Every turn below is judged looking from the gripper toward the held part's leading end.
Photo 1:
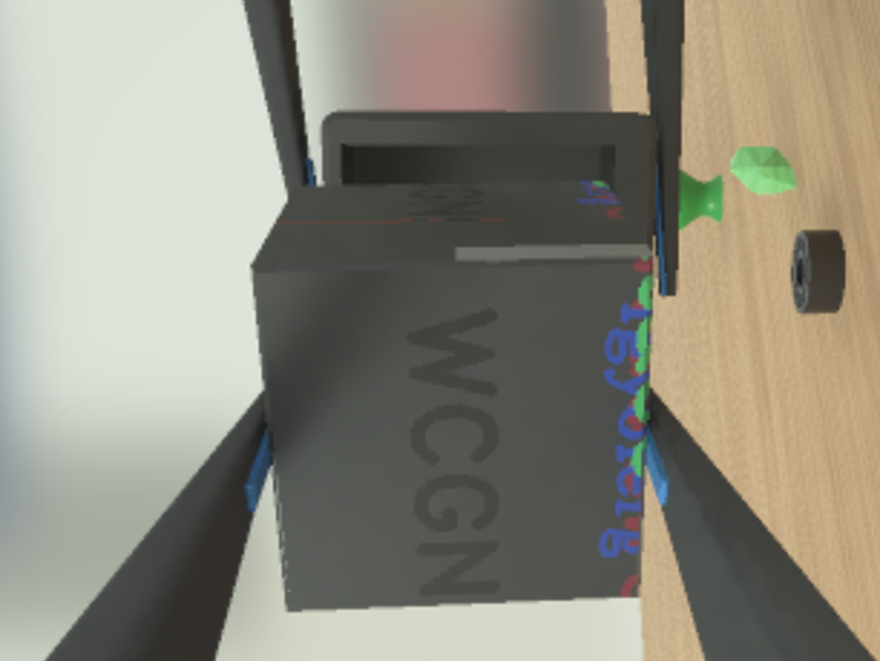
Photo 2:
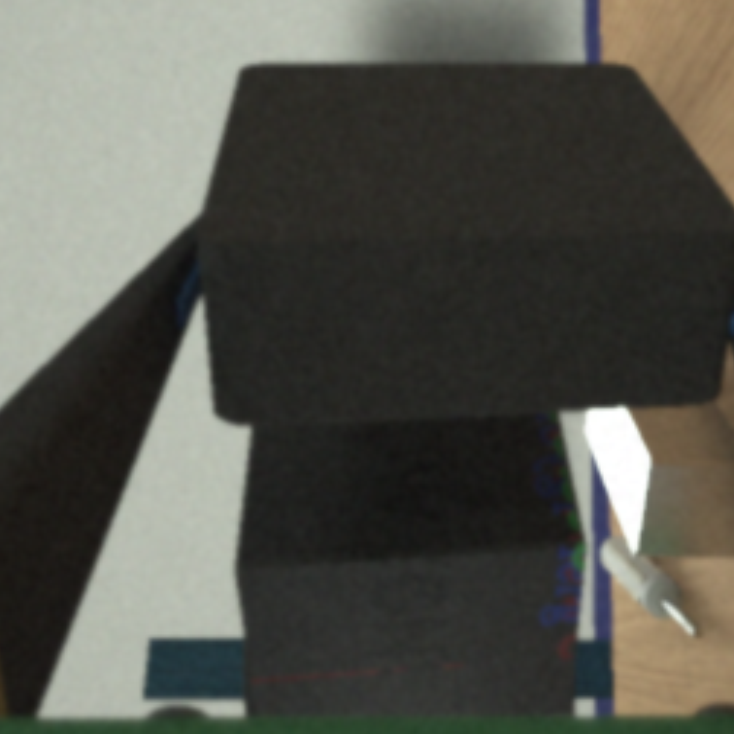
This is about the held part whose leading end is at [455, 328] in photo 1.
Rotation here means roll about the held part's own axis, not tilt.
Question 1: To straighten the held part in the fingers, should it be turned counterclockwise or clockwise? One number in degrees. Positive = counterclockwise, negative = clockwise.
-1
